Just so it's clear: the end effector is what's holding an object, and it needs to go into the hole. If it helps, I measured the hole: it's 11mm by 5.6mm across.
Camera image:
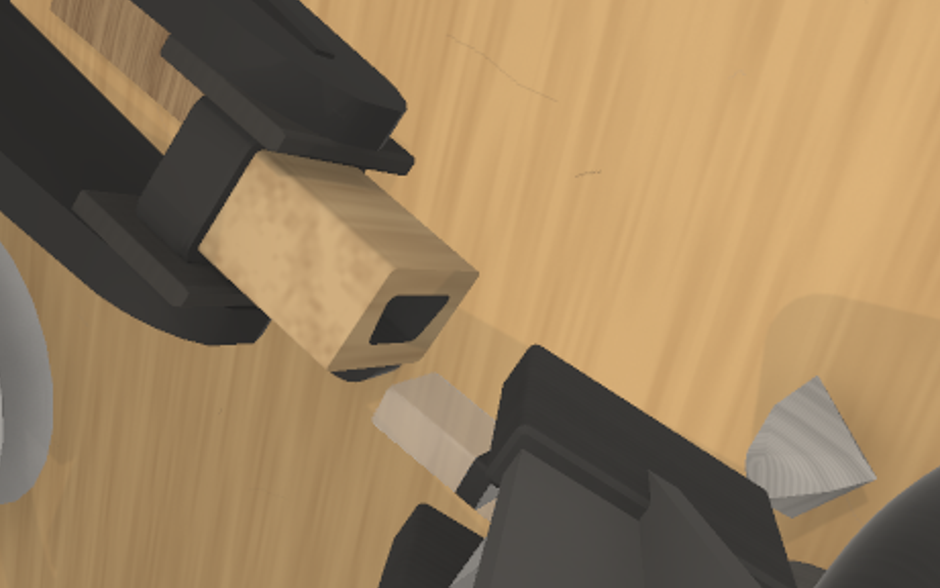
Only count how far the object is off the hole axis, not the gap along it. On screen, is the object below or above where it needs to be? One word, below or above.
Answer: below

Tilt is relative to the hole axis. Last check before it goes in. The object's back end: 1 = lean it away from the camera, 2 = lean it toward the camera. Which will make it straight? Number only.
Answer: 2

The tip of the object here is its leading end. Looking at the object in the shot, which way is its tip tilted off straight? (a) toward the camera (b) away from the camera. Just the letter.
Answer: a

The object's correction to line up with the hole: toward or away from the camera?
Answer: Toward

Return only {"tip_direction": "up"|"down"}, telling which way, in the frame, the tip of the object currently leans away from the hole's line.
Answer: {"tip_direction": "down"}

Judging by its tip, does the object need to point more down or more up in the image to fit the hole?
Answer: up

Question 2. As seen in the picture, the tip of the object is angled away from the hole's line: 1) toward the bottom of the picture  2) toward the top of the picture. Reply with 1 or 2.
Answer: 1
